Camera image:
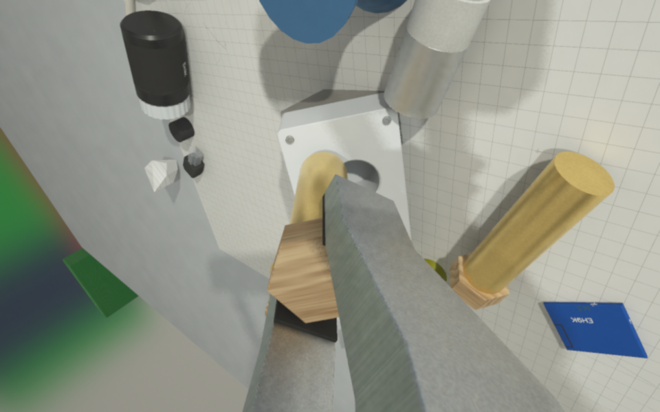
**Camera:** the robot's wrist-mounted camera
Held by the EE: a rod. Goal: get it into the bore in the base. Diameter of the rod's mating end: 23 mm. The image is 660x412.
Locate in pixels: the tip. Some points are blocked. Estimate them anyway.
(323, 175)

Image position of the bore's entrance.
(355, 183)

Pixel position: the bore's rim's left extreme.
(331, 185)

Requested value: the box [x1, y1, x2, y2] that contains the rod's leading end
[299, 152, 347, 197]

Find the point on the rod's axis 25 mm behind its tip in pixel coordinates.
(322, 194)

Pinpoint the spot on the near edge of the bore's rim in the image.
(354, 161)

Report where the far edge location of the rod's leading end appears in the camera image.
(325, 197)

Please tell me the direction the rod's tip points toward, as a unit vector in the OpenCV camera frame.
[0.00, -0.42, 0.91]

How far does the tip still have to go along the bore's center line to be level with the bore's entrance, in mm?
8 mm

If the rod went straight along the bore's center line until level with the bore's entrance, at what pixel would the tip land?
(323, 167)

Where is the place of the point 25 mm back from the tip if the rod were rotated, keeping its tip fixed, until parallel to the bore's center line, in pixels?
(323, 201)

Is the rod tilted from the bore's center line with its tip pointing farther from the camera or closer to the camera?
farther

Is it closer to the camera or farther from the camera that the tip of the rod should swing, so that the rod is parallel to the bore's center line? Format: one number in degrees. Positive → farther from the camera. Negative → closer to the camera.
-8

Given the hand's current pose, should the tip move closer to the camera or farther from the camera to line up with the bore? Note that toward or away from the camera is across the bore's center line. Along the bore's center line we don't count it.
farther
